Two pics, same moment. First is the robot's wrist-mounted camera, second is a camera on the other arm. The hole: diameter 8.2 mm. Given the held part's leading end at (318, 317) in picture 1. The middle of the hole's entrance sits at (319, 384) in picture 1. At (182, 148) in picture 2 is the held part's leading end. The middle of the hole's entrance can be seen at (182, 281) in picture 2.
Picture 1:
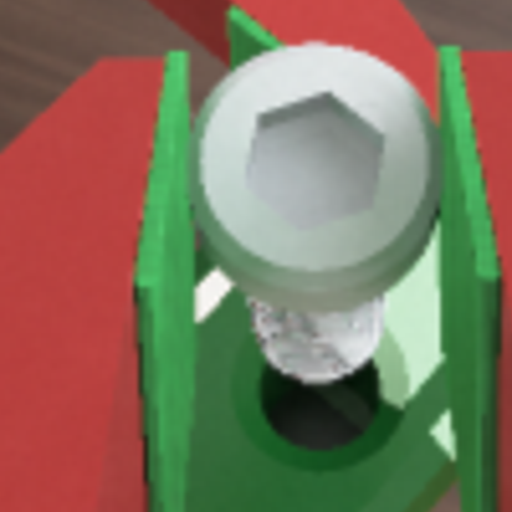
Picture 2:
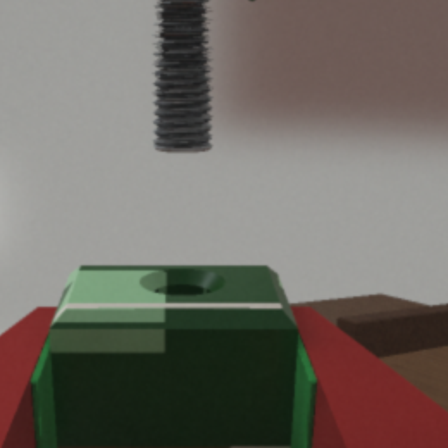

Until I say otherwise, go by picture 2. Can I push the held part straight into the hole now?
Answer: Yes. It's lined up and straight, so guide it straight in.
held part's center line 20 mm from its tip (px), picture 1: (315, 222)
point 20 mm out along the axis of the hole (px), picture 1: (317, 311)
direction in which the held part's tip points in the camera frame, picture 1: [-0.01, 0.29, 0.96]
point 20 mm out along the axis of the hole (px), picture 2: (182, 137)
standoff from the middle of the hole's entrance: 0.0185 m
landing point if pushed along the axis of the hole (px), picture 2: (182, 281)
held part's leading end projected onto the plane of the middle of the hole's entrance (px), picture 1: (319, 384)
